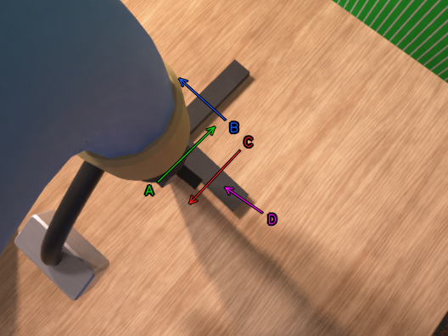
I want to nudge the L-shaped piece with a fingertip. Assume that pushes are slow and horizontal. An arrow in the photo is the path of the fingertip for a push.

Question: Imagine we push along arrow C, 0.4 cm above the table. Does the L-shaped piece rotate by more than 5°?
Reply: Yes.
